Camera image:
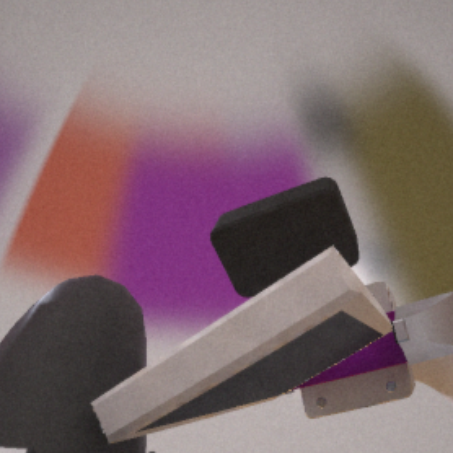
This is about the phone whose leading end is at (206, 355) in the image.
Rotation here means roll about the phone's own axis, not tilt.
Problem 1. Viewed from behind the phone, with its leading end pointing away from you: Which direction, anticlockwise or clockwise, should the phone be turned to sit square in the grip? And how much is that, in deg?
16 deg anticlockwise
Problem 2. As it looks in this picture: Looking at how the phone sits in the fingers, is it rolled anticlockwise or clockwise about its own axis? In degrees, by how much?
16 deg anticlockwise
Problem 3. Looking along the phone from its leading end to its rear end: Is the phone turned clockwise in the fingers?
No
